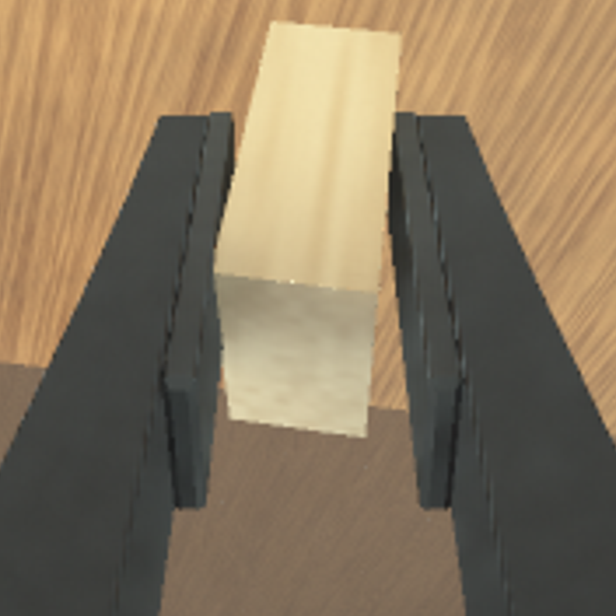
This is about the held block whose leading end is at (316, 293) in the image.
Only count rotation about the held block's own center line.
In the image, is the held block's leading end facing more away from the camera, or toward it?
away
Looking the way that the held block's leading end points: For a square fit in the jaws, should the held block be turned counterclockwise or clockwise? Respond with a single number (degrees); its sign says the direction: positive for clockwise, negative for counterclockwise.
-8
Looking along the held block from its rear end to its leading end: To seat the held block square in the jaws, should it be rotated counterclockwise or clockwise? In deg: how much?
counterclockwise, 8°
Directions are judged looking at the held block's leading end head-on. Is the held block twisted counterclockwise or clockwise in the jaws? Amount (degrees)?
counterclockwise, 8°
